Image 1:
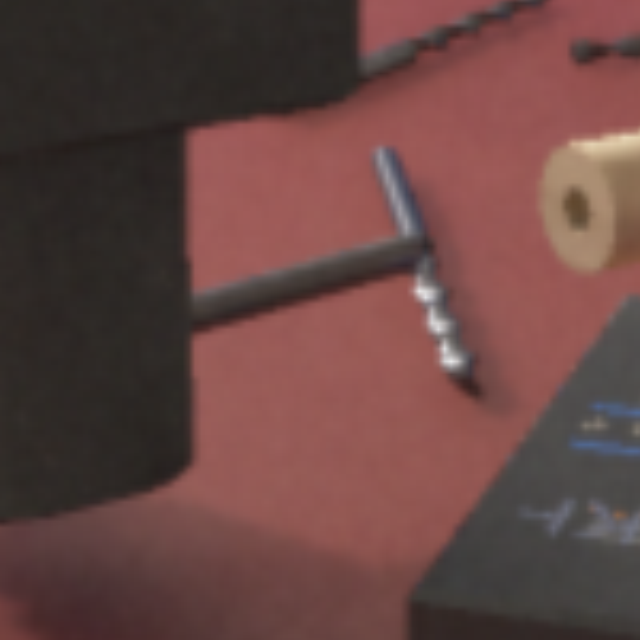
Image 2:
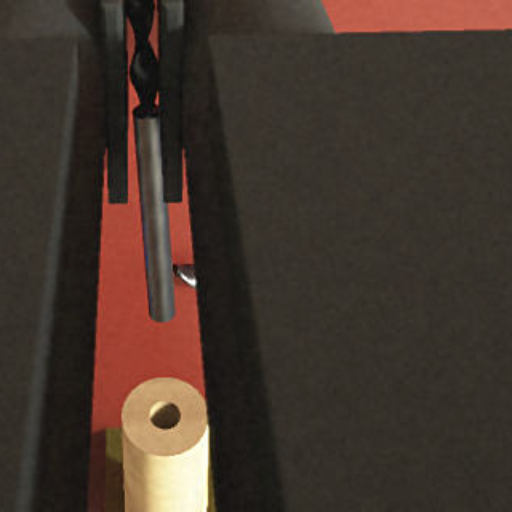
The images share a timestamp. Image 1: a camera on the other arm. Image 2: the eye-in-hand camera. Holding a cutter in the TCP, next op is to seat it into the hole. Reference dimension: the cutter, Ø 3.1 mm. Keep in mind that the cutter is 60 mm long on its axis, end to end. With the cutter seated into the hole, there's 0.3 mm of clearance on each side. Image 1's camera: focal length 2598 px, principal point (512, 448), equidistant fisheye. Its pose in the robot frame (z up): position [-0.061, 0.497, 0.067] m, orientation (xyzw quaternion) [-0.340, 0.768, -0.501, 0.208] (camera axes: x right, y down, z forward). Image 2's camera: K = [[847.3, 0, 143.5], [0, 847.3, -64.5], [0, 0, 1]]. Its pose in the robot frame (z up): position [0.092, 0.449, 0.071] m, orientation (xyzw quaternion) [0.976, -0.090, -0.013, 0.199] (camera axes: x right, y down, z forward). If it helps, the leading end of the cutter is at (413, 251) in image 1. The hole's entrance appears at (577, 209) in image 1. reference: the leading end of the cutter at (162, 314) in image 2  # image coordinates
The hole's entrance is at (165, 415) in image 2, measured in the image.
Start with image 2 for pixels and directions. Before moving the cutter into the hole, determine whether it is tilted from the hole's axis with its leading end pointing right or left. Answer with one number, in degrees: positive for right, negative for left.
3

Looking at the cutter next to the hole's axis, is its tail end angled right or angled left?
left

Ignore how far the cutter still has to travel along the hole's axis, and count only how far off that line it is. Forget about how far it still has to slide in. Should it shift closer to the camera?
Yes

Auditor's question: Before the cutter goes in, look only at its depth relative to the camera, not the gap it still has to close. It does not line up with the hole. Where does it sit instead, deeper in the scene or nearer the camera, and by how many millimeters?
Deeper in the scene, 0.6 mm

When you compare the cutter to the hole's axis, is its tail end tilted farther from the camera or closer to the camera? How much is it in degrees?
3° farther

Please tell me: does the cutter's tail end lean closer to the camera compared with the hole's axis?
no

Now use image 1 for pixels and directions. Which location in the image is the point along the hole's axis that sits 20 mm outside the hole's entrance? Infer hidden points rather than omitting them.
(361, 252)

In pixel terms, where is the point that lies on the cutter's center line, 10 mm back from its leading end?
(303, 282)

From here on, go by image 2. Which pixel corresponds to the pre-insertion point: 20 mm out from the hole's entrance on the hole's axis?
(164, 288)

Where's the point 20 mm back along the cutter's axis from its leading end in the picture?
(151, 165)

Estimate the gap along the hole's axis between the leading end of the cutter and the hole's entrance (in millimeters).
15.5

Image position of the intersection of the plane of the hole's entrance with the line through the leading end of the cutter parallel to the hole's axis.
(163, 410)

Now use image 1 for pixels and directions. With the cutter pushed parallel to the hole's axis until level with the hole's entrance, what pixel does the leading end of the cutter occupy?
(578, 218)
